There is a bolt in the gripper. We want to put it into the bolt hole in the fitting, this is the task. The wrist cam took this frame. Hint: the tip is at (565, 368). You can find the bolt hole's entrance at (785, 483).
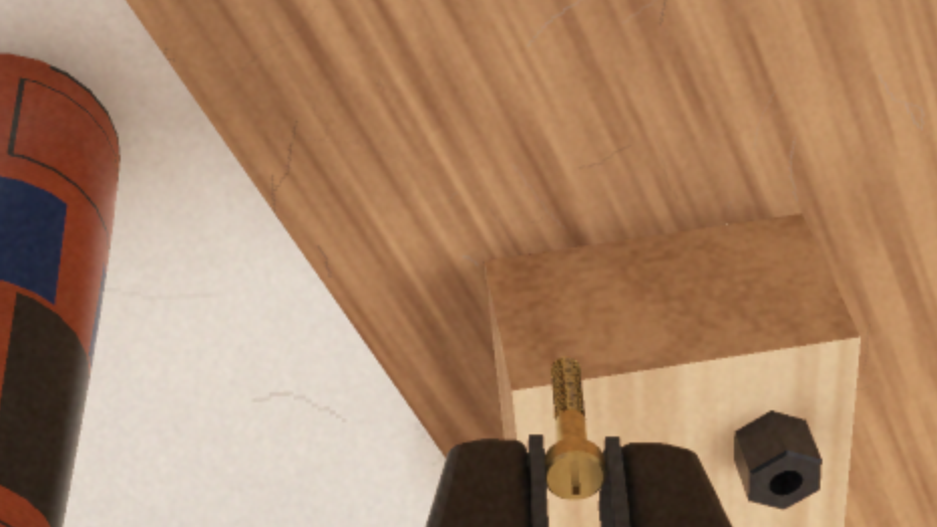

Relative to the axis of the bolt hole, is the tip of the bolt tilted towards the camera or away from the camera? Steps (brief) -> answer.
If it were straight, the bolt would be seen about 42° from end-on
It's seen about 34° from end-on
Its back end leans 42 - 34 = 8° towards the camera, so its tip points away from the camera
Answer: away
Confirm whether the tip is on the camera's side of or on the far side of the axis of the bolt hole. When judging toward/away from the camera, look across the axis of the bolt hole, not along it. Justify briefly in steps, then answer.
Tip at (565, 368), bolt hole at (785, 483)
Gap along the axis ≈ 11.3 mm
Pushed straight in, it lands at (547, 298)
Its miss has a component of 247.6 px towards the camera
Scale that way ≈ 6.43 px/mm
Offset = 247.6 / 6.43 = 38.5 mm
Answer: camera's side
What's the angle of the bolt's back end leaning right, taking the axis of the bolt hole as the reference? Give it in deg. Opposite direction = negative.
-5
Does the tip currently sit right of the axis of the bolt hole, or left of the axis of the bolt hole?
left
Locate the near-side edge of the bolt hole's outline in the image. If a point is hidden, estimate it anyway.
(782, 471)
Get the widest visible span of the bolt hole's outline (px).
35
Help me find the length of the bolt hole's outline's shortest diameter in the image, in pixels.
23
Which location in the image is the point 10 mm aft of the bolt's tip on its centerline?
(570, 428)
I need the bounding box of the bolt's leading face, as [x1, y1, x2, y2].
[550, 356, 580, 380]
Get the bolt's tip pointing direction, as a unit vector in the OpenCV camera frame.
[-0.04, -0.58, 0.81]
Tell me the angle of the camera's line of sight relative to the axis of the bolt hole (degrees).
48
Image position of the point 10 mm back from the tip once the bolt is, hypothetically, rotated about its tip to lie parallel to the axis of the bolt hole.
(582, 436)
